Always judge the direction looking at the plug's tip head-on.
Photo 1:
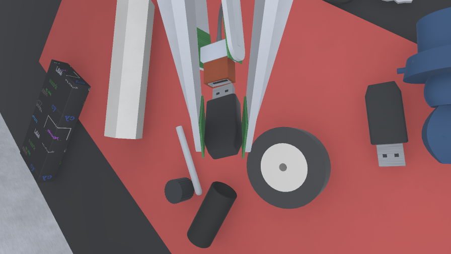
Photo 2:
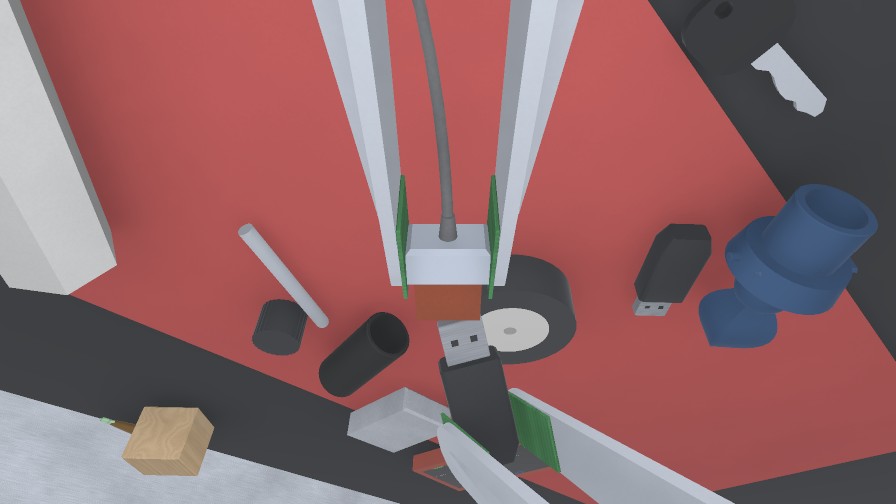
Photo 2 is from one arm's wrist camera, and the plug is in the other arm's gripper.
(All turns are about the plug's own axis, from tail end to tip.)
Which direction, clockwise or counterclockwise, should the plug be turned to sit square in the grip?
counterclockwise

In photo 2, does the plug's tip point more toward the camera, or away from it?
toward
